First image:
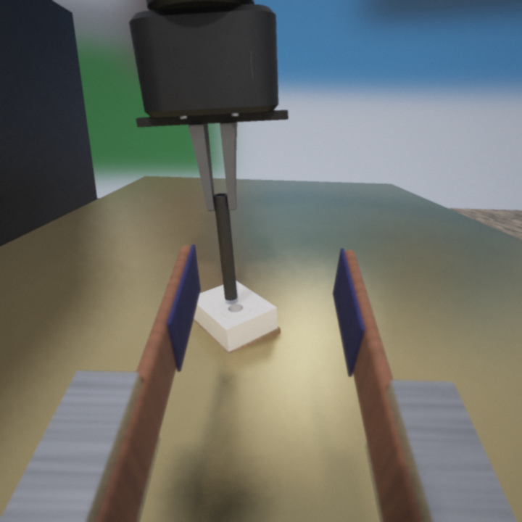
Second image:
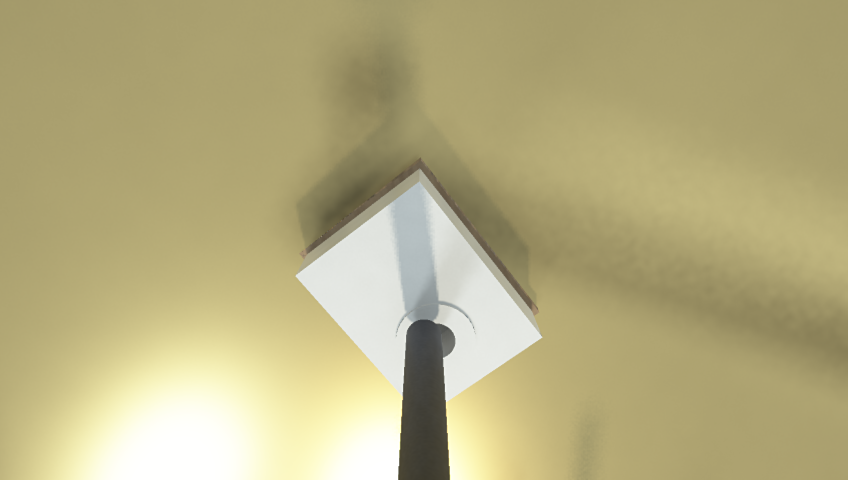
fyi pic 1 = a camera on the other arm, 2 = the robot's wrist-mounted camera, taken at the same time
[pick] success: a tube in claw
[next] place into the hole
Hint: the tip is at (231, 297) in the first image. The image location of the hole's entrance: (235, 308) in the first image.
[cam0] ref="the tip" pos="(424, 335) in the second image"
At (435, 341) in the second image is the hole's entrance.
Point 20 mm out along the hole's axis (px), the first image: (233, 287)
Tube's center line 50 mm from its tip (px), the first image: (225, 243)
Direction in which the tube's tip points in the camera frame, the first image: [0.05, 0.91, 0.42]
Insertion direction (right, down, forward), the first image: [0.05, 0.91, 0.42]
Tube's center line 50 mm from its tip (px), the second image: (424, 426)
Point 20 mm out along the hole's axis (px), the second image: (437, 371)
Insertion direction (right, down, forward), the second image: [0.00, -0.30, 0.95]
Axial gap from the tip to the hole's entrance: 7.5 mm
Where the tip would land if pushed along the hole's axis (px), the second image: (424, 325)
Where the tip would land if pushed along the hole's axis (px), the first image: (231, 304)

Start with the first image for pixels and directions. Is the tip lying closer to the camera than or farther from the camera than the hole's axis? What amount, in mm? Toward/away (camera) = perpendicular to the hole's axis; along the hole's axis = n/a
Farther, 6.3 mm

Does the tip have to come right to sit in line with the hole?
Yes

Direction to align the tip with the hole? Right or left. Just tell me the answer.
Right

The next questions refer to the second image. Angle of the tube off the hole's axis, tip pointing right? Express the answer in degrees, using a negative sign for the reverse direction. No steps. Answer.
0
